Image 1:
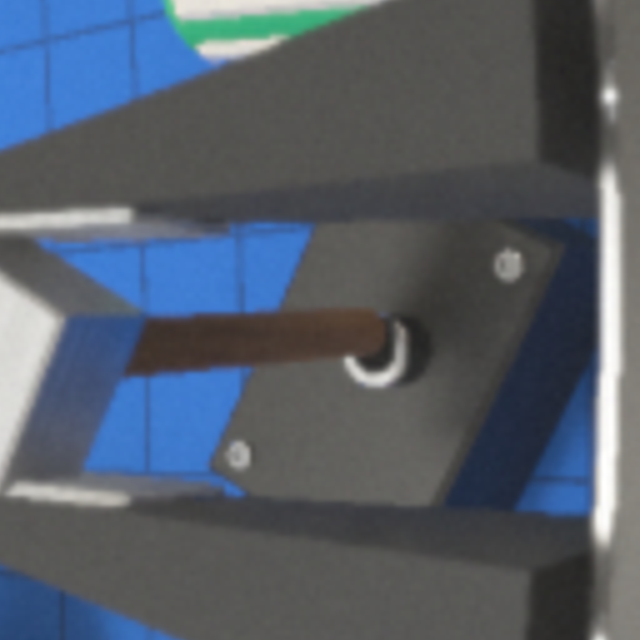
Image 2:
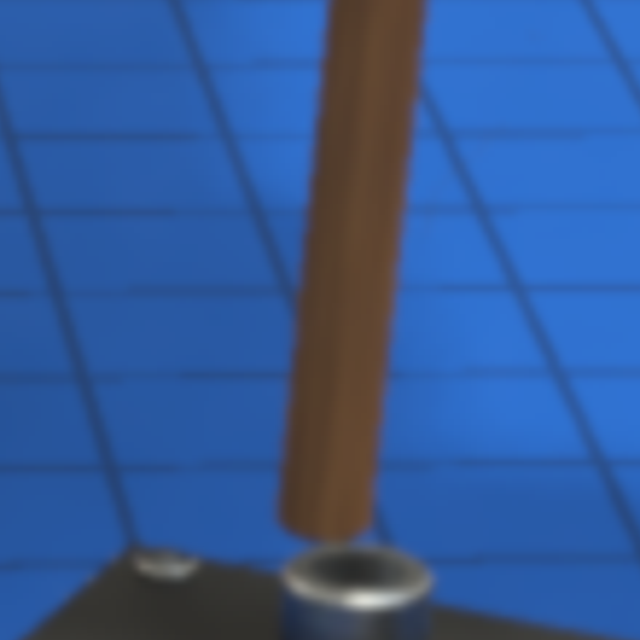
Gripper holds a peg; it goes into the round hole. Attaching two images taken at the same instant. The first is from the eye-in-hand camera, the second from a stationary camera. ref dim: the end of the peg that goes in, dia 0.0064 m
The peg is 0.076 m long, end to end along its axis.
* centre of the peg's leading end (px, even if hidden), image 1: (366, 331)
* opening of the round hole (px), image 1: (374, 350)
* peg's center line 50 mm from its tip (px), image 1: (136, 346)
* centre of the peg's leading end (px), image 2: (322, 529)
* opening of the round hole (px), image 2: (357, 569)
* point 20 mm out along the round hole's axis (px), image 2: (375, 286)
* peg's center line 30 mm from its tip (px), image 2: (367, 100)
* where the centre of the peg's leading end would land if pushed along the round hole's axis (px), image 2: (320, 568)
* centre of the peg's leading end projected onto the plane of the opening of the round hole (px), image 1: (375, 331)
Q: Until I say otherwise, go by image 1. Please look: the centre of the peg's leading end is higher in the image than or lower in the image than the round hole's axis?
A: higher
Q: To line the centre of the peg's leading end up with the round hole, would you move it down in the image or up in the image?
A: down
